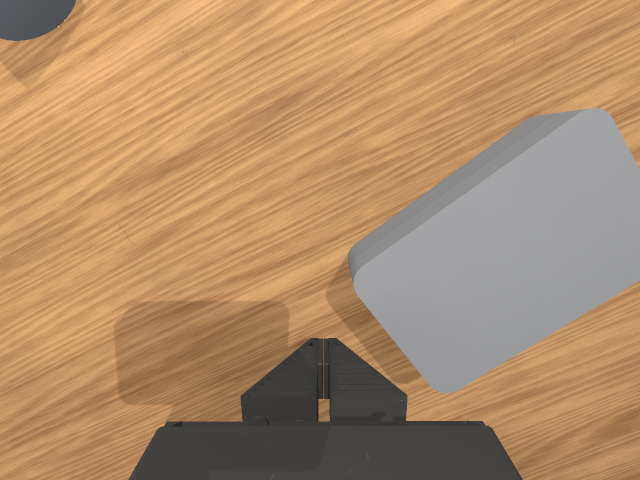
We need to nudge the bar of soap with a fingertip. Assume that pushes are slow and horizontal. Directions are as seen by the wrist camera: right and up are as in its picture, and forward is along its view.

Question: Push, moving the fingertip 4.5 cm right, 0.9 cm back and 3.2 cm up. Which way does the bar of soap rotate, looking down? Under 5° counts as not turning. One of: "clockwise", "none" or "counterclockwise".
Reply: none

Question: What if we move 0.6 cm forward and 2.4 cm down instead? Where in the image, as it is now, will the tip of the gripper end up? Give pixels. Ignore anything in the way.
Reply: (323, 404)
